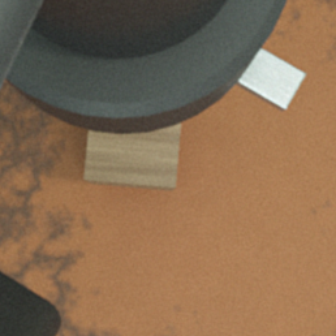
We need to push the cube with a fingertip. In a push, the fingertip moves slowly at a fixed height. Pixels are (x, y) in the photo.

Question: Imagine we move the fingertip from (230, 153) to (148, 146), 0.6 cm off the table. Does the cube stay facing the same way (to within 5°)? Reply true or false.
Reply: true
